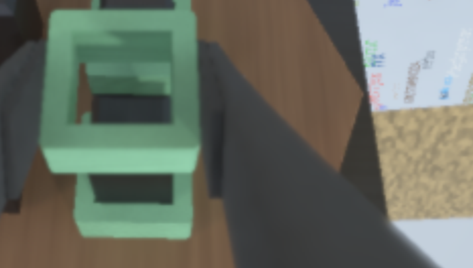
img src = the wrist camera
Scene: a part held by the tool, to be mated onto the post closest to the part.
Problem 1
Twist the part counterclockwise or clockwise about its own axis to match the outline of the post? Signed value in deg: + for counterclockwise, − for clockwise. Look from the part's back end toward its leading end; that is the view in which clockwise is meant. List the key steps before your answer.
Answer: Across its leading end, its midline runs from [54, 105] to [193, 105]
Matched to the post, that would run from [54, 103] to [193, 107]
So it's rolled about 1° counterclockwise
Final answer: -1
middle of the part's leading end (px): [123, 105]
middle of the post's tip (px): [130, 127]
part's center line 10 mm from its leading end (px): [122, 84]
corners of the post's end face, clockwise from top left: [99, 97], [163, 98], [162, 159], [95, 158]
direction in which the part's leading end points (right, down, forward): [-0.01, 0.49, 0.87]
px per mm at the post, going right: 4.7
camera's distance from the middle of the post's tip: 14.7 cm
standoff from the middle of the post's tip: 11.1 mm
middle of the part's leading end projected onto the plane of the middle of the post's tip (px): [126, 126]
